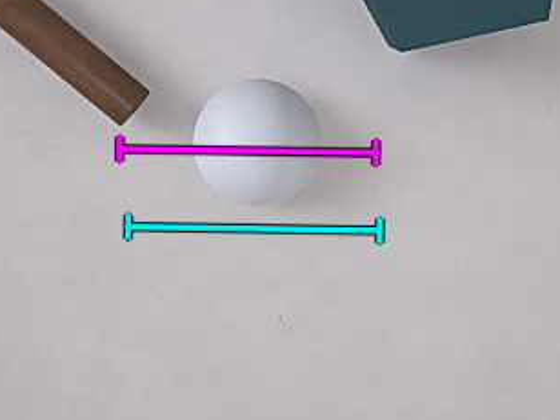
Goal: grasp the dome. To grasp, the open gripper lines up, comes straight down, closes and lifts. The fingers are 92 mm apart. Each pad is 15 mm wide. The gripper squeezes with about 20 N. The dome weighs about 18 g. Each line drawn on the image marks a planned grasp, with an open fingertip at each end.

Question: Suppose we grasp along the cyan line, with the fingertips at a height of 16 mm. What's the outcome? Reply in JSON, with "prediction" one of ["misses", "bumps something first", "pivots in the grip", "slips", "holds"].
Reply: {"prediction": "misses"}
